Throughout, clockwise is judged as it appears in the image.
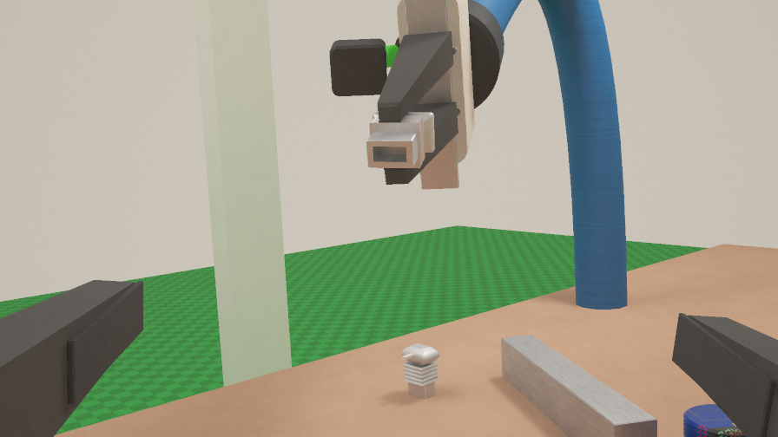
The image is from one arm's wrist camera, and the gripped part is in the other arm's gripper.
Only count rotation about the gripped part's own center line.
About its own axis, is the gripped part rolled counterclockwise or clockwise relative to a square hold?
Clockwise
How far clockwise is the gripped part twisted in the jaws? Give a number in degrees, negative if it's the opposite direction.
3.0
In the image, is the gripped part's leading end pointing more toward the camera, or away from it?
Toward
